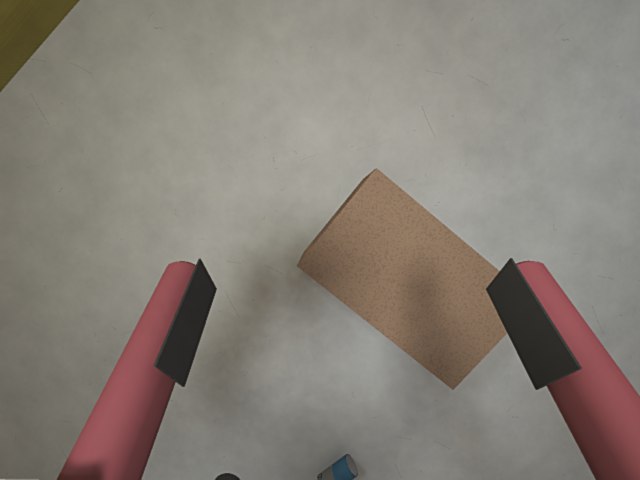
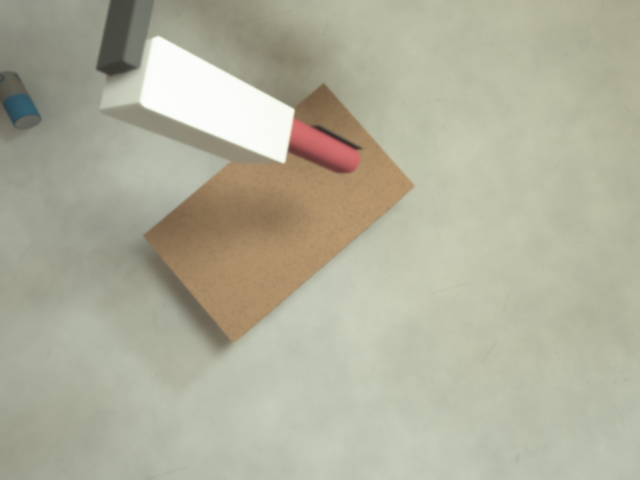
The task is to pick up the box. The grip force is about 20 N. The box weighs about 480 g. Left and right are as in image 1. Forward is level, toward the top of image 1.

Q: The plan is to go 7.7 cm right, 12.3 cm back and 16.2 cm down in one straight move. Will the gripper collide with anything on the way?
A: Yes
